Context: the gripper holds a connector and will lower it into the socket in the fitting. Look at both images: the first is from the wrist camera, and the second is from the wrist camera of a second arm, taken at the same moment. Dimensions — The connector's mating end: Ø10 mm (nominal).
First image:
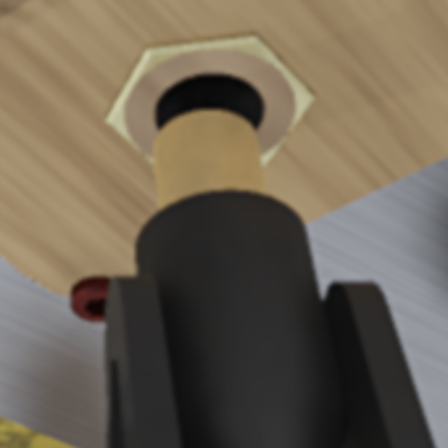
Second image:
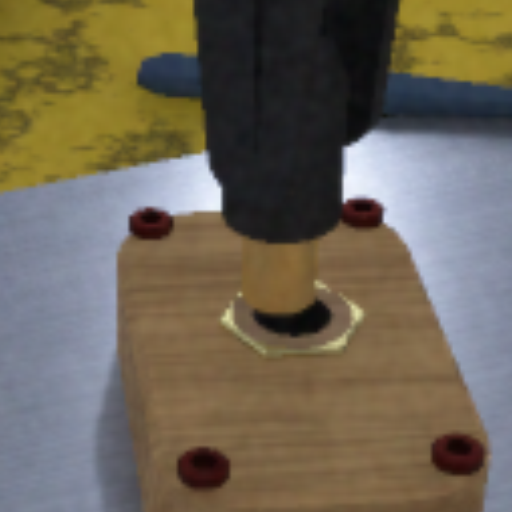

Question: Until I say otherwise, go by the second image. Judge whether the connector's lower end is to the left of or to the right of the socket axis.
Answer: Left
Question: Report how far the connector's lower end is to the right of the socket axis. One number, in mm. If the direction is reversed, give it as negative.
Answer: -1.9
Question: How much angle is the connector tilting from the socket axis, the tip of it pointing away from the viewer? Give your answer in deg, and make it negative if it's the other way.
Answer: 1
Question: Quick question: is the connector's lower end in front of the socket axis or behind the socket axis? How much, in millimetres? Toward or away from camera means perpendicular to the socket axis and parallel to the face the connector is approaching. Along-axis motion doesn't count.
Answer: 1.5 mm behind
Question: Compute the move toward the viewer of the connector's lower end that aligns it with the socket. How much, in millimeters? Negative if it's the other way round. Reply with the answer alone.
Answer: 1.5
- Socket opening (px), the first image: (209, 112)
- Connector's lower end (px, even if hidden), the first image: (203, 136)
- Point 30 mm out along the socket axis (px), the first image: (239, 367)
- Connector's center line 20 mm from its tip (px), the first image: (229, 299)
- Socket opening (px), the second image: (292, 314)
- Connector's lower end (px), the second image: (278, 301)
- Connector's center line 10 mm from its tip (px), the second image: (280, 238)
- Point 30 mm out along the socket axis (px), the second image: (305, 111)
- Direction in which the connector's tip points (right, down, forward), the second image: [0.05, 0.80, 0.59]
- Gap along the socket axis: 0.9 mm
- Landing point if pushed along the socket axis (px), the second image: (278, 307)
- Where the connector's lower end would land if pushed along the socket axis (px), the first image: (202, 130)
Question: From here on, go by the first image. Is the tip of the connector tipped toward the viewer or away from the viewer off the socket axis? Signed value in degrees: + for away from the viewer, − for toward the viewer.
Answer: -1
